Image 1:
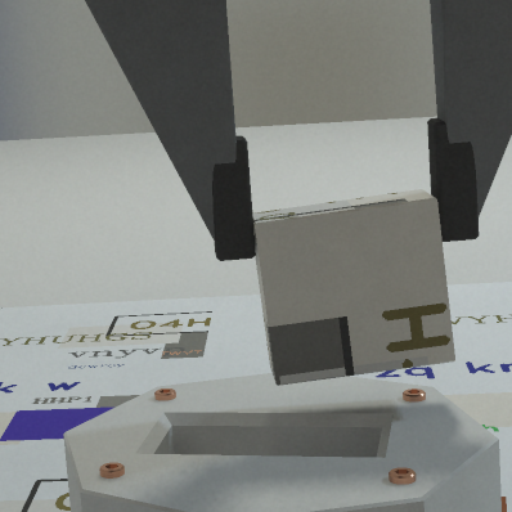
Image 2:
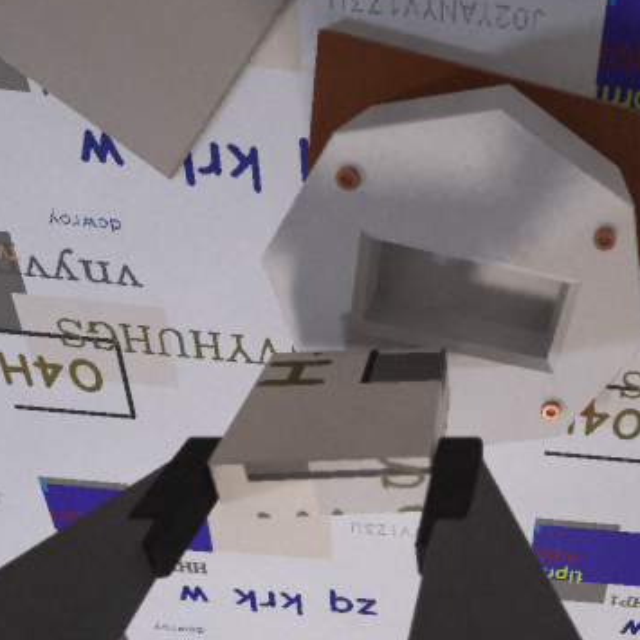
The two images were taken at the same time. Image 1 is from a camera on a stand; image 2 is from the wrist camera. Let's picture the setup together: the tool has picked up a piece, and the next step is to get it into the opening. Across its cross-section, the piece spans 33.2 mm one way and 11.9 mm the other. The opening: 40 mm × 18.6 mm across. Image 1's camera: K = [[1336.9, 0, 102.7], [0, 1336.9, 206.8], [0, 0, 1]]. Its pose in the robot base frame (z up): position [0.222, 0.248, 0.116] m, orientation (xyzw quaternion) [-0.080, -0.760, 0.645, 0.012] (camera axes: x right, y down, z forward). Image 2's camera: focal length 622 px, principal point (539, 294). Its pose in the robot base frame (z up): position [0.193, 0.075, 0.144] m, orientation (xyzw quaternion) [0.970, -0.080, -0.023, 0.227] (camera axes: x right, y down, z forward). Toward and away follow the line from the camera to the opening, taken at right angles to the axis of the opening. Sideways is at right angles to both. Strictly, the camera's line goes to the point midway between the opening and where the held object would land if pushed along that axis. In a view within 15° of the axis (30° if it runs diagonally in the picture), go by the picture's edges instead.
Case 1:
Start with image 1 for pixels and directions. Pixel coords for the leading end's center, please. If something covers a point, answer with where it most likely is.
(360, 365)
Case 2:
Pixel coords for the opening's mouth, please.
(266, 433)
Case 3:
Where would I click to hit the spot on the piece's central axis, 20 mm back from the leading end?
(347, 262)
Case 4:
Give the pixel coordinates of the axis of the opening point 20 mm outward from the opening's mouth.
(259, 327)
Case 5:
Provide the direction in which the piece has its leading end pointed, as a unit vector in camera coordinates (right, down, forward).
[0.15, 0.98, 0.15]
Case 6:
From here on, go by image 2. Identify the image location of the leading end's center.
(364, 374)
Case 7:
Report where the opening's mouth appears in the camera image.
(462, 306)
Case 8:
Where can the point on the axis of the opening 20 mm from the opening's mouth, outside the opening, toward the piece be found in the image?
(449, 359)
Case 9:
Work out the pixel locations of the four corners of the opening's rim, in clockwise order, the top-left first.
(369, 242), (570, 287), (547, 364), (358, 324)
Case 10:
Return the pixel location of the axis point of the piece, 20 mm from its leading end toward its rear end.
(341, 441)
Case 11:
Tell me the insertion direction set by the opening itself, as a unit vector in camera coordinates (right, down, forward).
[0.01, -0.44, 0.90]
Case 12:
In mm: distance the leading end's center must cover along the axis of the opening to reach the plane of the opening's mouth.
8.0 mm
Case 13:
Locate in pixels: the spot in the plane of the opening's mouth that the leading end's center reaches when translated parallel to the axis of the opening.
(374, 353)
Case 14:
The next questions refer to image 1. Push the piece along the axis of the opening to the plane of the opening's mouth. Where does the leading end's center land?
(362, 406)
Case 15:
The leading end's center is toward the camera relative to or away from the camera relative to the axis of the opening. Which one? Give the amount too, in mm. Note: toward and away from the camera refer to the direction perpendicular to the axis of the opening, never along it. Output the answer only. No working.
13.2 mm away
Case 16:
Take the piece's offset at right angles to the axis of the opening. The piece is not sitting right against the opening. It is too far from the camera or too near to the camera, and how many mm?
Too far from the camera, by 13.2 mm.
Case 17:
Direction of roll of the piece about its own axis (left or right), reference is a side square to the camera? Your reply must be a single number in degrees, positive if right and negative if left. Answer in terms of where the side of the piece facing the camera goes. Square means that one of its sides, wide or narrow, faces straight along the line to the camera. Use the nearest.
7
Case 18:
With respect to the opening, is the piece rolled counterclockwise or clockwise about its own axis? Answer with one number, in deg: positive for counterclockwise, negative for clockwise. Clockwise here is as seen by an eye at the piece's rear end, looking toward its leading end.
14
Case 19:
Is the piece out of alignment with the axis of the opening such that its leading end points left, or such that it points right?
Right
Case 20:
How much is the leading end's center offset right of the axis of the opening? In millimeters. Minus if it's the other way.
18.0
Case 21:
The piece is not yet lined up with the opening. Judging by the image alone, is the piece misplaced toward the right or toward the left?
Toward the right
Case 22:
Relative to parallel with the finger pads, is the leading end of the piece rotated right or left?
Right
